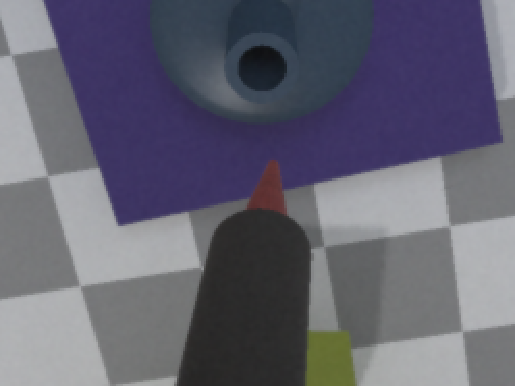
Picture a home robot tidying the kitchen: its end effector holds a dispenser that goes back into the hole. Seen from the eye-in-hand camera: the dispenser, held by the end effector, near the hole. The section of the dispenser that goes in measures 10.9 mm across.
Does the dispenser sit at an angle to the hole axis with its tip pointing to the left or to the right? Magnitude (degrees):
Right, 4°
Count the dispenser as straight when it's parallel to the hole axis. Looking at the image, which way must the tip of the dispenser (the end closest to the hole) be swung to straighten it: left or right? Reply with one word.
left
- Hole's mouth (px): [262, 68]
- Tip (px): [273, 164]
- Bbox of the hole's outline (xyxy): [237, 45, 286, 91]
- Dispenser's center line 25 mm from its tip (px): [265, 221]
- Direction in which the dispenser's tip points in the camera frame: [0.07, -0.39, 0.92]
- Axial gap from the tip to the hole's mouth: 59 mm
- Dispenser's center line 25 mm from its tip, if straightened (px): [275, 223]
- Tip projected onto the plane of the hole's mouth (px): [269, 68]
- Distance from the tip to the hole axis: 2 mm
